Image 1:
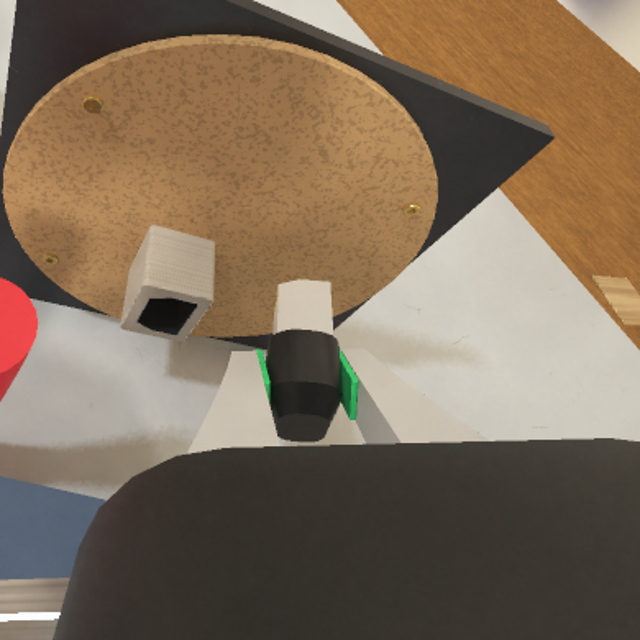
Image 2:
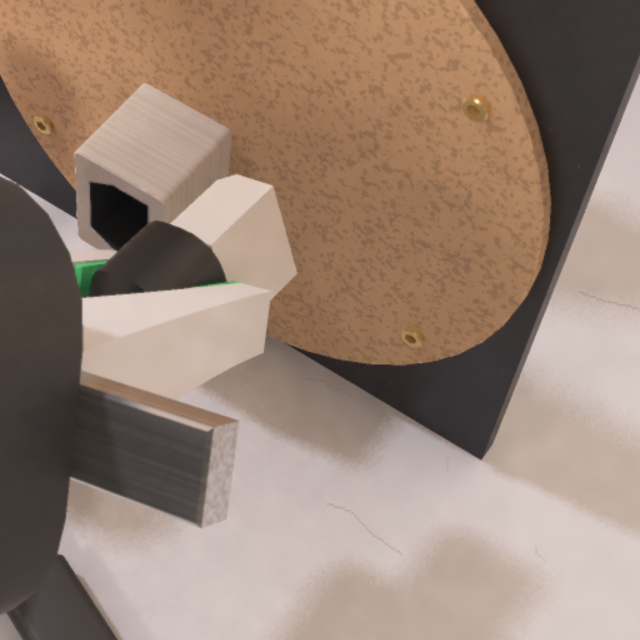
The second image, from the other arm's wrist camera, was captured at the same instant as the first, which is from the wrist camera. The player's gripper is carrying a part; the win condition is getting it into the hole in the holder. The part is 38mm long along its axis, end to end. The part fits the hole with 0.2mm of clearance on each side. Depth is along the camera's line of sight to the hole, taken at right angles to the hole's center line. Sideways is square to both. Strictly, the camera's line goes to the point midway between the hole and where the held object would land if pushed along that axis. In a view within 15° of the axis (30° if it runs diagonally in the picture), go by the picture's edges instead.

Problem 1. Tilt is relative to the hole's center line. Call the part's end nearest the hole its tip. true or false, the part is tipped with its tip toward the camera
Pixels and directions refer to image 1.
false

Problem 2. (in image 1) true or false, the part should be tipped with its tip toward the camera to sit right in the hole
true

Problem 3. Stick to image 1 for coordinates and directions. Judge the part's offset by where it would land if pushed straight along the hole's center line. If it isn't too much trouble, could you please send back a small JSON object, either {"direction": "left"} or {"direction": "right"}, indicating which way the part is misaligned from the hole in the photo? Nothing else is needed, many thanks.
{"direction": "right"}

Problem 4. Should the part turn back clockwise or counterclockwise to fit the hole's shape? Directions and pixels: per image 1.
clockwise

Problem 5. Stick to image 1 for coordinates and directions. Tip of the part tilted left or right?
Right

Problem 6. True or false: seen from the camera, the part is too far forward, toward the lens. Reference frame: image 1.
True

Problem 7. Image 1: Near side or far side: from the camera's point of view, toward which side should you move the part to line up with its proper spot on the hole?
Far side

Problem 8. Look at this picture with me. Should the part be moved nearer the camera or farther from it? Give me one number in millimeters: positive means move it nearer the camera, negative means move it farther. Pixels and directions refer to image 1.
-12.3 mm
